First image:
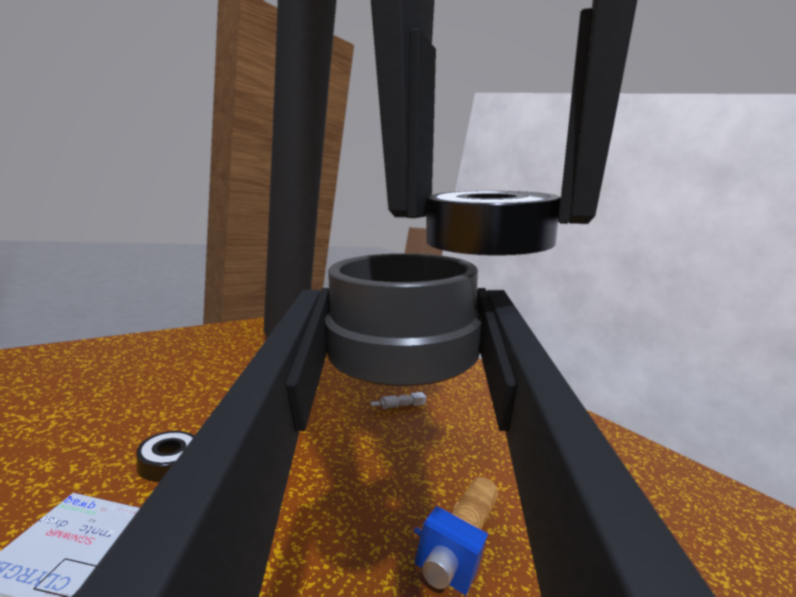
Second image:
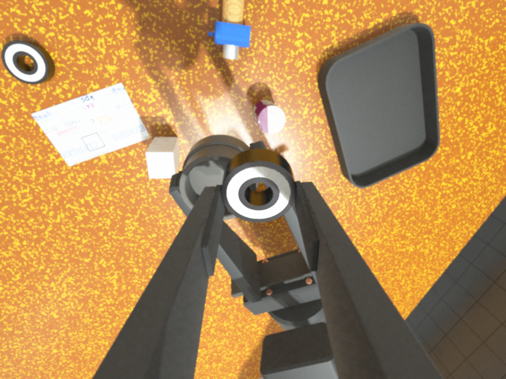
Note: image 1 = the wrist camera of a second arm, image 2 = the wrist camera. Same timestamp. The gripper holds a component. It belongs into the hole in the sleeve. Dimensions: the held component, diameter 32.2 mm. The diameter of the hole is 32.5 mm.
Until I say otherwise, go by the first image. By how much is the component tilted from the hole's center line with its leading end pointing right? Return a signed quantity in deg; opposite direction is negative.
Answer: 0.8
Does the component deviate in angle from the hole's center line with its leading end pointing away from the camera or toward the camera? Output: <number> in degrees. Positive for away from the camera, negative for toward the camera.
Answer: 2.7
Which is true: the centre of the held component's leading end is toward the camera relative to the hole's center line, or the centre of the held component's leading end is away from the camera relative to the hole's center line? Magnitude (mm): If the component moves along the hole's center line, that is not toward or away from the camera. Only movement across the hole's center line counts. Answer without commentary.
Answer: Away, 3 mm
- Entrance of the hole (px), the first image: [403, 266]
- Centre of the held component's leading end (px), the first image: [489, 241]
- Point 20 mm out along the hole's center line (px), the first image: [402, 185]
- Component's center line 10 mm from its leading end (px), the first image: [491, 200]
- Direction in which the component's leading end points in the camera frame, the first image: [0.02, 0.94, 0.34]
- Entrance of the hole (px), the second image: [217, 190]
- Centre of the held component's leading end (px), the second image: [258, 180]
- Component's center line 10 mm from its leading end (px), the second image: [258, 193]
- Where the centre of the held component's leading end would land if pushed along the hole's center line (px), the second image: [258, 173]
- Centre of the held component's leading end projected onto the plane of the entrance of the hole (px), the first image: [488, 265]
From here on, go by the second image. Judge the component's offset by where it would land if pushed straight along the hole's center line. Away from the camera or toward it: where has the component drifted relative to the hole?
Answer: Toward it
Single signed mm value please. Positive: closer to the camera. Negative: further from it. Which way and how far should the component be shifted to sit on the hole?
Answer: -12
